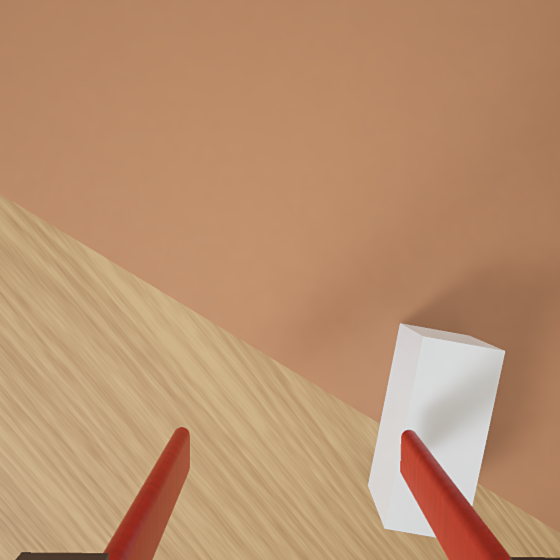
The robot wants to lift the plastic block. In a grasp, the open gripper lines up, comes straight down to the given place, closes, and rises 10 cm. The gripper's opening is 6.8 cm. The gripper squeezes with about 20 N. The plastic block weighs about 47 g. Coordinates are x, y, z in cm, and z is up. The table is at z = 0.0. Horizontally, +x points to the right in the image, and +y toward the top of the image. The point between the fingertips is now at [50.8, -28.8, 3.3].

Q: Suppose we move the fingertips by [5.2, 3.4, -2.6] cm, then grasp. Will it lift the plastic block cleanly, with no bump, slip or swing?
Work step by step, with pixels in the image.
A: Open fingertips: [340, 330] and [518, 332]
Their height above the table: 0.7 cm
Way in: clear.
The fingers overlap it by 2.1 cm from their tips.
Width at the pads: 2.8 cm
Once gripped, the pads press on it head-on.
Weight: about 47 g
Center of mass: [429, 424], 3.2 cm horizontally from the middle of where it's gripped
The pads can hold that.
Answer: Yes.
